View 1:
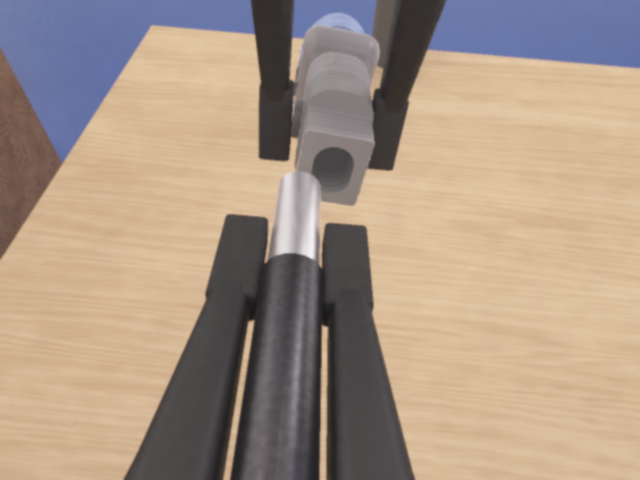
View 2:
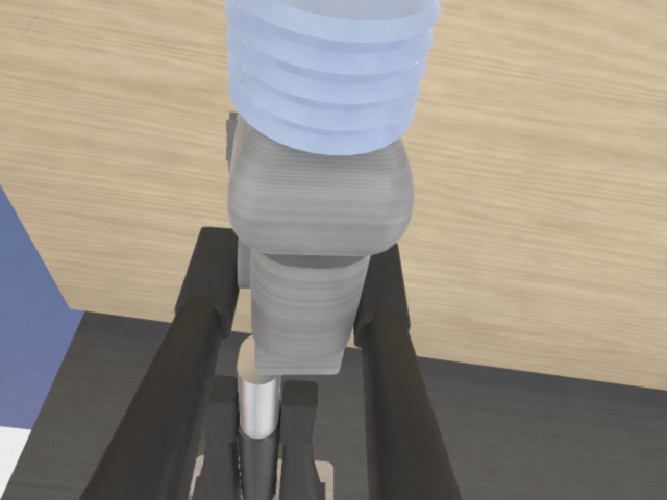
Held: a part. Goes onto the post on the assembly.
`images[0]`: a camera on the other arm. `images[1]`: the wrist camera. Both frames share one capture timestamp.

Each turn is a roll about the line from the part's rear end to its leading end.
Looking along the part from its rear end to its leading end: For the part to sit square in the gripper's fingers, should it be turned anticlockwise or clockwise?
clockwise

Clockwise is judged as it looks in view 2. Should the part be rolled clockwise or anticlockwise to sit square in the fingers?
clockwise

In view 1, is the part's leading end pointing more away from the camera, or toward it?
toward

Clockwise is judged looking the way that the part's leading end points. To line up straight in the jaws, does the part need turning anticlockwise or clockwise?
clockwise

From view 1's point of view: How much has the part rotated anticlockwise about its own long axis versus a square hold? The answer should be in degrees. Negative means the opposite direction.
-5
